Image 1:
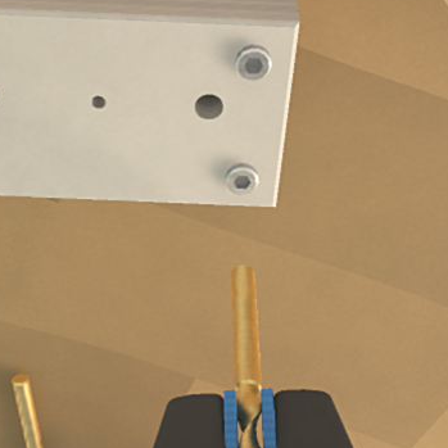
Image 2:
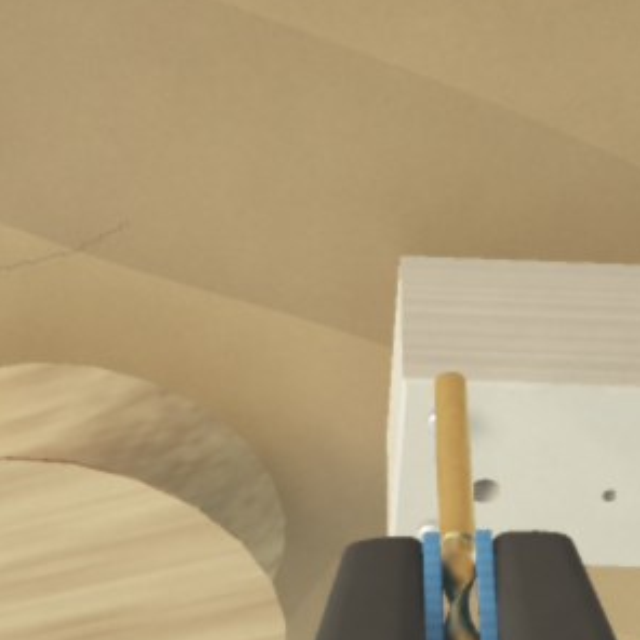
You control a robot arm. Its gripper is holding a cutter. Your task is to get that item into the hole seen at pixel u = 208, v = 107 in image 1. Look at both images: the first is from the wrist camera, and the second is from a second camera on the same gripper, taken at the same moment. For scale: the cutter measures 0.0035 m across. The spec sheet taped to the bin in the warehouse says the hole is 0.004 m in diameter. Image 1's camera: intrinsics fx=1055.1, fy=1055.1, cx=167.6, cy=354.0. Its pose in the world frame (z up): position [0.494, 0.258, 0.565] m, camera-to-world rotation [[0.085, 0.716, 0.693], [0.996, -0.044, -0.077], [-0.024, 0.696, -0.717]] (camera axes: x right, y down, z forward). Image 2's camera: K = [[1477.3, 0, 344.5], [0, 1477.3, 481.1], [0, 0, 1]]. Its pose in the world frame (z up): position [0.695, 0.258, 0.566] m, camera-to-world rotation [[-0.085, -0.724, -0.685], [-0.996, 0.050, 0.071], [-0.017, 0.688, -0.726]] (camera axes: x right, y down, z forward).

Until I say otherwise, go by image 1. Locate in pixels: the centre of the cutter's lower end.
(242, 273)

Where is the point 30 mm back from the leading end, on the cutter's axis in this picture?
(249, 423)

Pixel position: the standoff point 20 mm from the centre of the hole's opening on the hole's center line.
(209, 192)

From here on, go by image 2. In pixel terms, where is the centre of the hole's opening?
(484, 491)

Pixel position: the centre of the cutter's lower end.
(450, 382)

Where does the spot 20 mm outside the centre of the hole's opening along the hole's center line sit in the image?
(493, 616)

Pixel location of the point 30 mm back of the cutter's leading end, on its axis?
(460, 593)

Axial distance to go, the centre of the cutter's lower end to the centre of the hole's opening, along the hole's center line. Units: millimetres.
7.5 mm

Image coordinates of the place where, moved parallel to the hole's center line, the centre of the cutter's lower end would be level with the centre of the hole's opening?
(447, 338)

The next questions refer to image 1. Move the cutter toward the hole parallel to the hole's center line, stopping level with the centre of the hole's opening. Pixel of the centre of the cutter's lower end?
(241, 241)

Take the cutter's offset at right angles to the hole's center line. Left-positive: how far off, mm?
-4.2 mm

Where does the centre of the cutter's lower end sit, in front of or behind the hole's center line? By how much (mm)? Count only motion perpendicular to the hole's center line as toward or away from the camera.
Behind, 23.4 mm

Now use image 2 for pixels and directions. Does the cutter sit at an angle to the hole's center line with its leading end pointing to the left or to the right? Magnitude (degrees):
0 degrees
